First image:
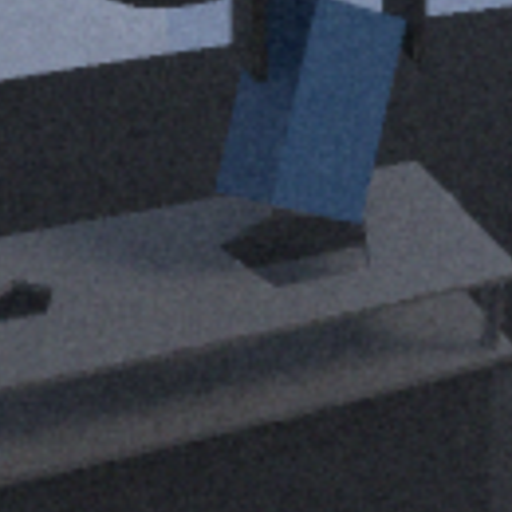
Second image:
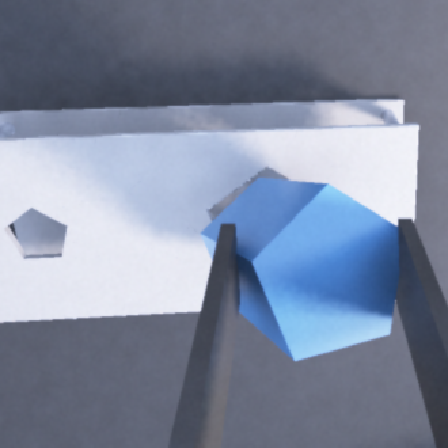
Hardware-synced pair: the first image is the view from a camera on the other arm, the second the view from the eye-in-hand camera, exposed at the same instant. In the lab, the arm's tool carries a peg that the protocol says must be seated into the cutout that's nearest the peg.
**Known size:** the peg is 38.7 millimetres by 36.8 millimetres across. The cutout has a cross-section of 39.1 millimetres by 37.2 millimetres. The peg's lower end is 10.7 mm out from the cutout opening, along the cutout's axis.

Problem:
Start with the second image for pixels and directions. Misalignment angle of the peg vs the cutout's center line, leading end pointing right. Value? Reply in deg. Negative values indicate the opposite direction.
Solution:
-19

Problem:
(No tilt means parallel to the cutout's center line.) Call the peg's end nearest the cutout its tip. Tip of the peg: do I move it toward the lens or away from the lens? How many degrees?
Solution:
Toward the lens, 26°

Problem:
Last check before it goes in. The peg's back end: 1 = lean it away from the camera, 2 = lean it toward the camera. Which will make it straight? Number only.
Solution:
1
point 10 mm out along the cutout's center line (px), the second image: [269, 241]
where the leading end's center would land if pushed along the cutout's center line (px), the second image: [266, 225]
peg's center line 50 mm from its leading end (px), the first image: [336, 16]
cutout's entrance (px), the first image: [300, 244]
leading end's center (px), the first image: [293, 209]
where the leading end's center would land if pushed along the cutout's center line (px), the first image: [294, 245]
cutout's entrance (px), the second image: [270, 225]
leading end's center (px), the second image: [264, 243]
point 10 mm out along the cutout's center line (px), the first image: [299, 210]
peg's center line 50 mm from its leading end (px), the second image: [334, 272]
